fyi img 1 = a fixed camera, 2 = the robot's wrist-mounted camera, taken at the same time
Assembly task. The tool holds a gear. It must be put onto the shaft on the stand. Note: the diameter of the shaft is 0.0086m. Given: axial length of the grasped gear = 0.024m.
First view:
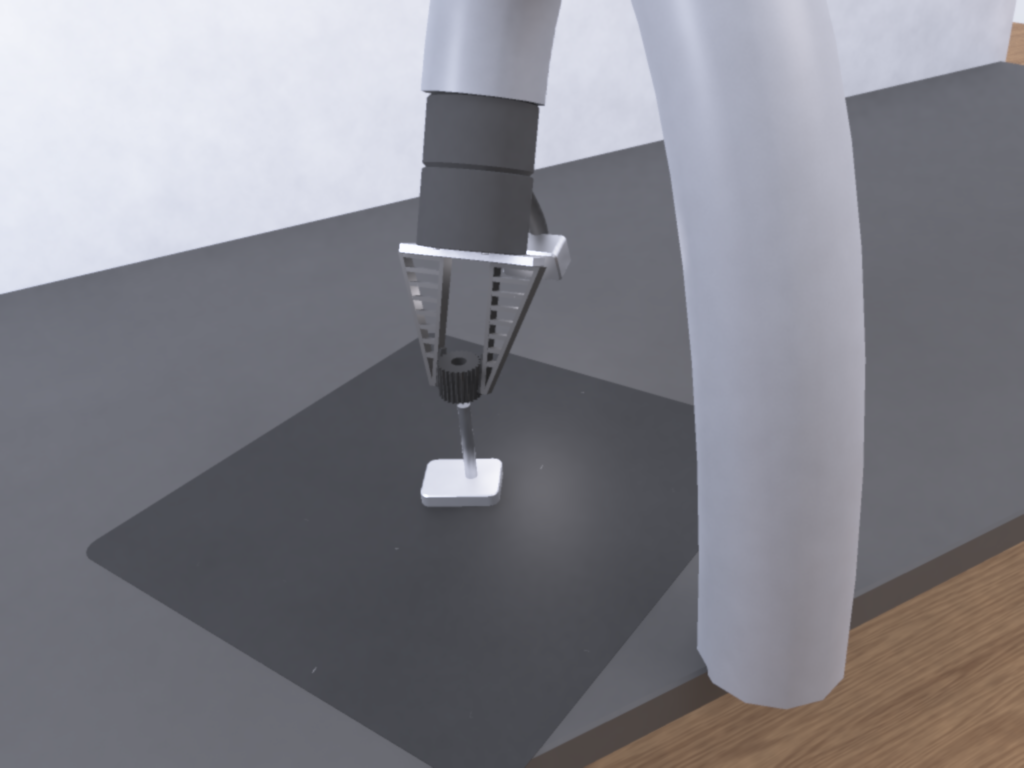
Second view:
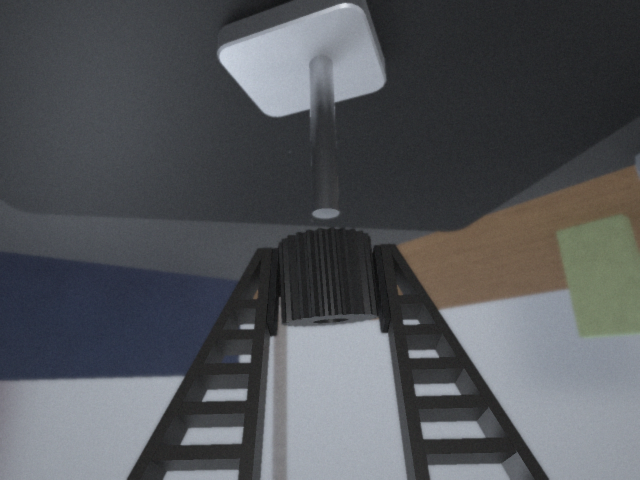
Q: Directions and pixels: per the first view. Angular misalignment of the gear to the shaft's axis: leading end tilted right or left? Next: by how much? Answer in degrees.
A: Left, 2 deg
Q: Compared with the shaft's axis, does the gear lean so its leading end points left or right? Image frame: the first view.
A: Left
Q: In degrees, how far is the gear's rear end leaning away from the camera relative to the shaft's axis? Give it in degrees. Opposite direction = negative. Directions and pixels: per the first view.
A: -2
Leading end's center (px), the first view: [460, 392]
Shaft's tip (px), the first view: [463, 404]
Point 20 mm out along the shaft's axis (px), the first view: [460, 378]
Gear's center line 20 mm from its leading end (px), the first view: [459, 366]
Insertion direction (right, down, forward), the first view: [0.07, 0.86, 0.50]
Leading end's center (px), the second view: [324, 242]
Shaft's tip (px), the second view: [325, 213]
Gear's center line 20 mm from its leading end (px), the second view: [329, 307]
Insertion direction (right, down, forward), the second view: [-0.03, -0.95, 0.31]
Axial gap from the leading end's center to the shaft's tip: 9 mm
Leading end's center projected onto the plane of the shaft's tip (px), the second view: [323, 214]
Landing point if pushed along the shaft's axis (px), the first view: [462, 404]
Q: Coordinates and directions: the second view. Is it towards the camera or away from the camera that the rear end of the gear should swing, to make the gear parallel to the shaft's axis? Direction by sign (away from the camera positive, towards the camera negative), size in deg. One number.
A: -1
